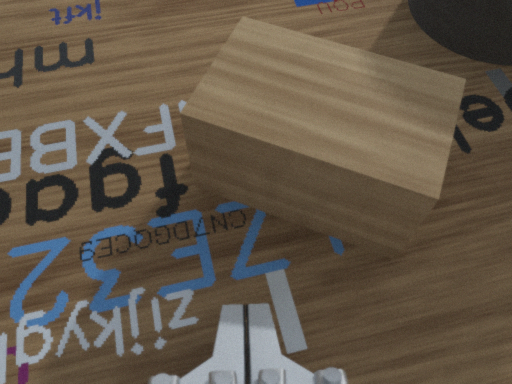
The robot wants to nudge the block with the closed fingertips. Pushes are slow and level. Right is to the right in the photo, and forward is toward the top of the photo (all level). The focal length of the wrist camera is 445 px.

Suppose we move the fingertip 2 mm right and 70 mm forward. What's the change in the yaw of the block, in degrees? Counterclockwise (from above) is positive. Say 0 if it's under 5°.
-29

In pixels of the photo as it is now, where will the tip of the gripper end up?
(252, 142)

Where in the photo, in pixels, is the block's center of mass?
(318, 137)

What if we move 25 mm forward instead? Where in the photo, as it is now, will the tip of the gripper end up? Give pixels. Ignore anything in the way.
(246, 246)
